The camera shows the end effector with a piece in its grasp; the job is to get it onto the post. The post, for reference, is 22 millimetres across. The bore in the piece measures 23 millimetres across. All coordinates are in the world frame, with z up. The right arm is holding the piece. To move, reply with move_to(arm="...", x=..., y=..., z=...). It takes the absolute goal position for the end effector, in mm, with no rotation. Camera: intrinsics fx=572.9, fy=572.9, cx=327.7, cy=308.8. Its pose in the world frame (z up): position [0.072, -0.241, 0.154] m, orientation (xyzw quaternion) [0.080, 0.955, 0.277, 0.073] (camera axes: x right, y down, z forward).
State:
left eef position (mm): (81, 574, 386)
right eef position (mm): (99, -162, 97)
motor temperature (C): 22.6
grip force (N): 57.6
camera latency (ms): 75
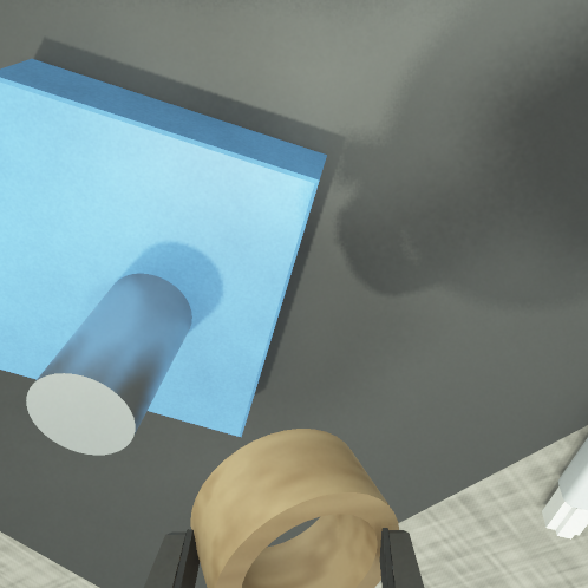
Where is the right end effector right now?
(99, -162, 97)
